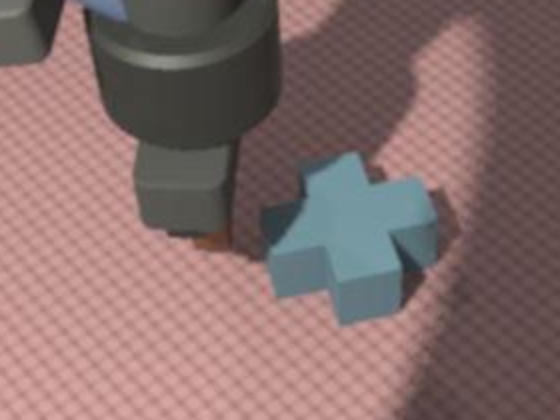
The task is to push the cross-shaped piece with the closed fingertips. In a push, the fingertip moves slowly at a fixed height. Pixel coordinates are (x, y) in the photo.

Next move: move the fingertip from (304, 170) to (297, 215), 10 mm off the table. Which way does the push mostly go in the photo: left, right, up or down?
down

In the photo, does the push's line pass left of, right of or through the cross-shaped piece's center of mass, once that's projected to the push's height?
Left of it

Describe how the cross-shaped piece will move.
It slides, and turns counterclockwise by about 20° (seen from above).
